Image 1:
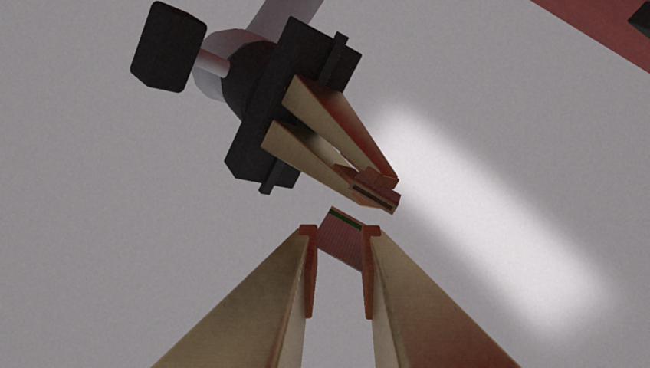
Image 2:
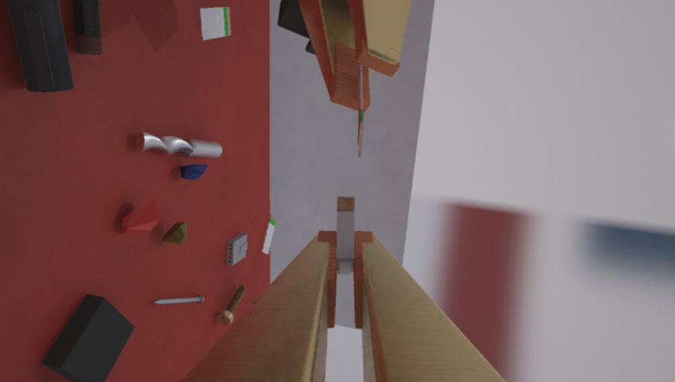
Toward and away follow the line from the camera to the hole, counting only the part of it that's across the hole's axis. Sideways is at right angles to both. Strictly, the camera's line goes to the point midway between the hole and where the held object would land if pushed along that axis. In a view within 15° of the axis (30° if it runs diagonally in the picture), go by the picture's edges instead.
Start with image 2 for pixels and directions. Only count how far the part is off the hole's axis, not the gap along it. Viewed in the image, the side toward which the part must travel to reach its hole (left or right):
Left

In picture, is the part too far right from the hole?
Yes

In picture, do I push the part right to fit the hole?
No

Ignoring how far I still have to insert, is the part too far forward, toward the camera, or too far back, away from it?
It's too far forward.

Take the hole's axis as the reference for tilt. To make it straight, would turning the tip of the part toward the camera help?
No
